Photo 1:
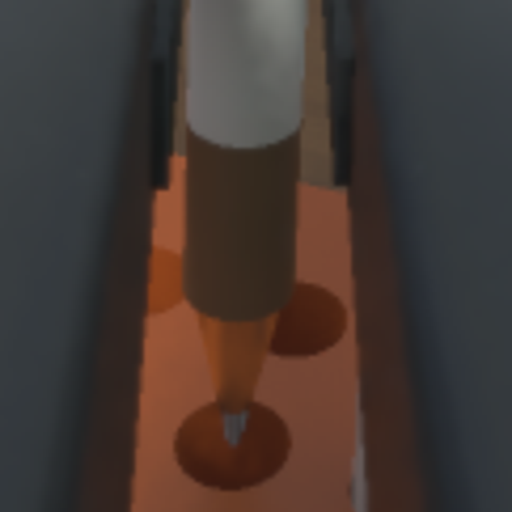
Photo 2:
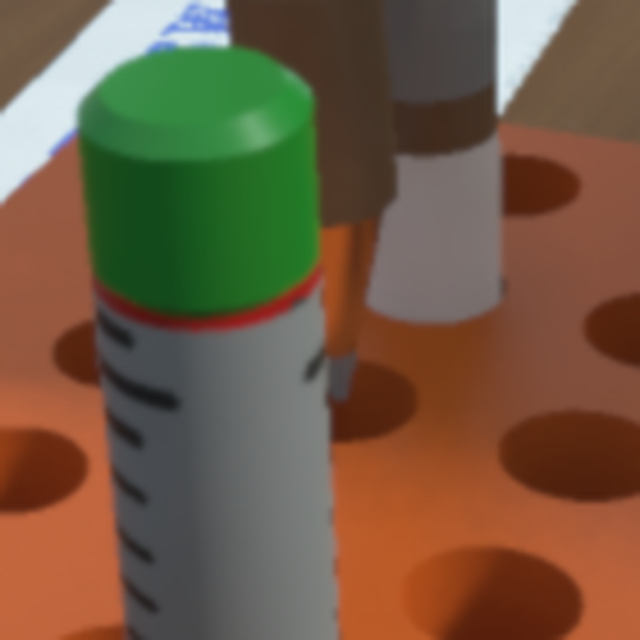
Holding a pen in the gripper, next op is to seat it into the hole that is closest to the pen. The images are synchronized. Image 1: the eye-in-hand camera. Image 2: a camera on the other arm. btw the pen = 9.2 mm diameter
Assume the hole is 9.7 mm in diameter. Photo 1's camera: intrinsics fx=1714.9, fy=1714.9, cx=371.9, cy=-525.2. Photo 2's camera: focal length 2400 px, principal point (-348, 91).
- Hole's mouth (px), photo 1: (232, 443)
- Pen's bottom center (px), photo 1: (233, 441)
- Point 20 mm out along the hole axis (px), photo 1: (235, 234)
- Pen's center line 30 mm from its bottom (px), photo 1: (244, 114)
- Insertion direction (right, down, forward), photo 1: [-0.03, 0.97, 0.23]
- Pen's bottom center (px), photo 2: (339, 396)
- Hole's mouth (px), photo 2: (339, 399)
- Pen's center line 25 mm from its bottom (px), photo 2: (307, 42)
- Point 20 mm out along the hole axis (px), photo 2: (326, 121)
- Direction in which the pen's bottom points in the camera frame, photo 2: [0.19, 0.90, 0.39]
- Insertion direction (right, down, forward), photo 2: [0.16, 0.90, 0.42]
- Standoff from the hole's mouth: 0 mm
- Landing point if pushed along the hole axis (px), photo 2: (339, 399)
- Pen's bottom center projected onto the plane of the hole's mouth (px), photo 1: (233, 443)

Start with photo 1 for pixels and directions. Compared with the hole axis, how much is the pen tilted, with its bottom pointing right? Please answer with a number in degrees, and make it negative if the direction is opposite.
-1

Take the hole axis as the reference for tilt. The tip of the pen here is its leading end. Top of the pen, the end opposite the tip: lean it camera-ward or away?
Camera-ward

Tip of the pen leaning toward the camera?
Yes

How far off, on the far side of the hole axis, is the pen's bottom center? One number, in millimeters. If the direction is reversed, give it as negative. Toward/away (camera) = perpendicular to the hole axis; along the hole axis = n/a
0

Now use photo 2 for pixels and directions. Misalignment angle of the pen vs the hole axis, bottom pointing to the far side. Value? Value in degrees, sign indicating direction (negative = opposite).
-1
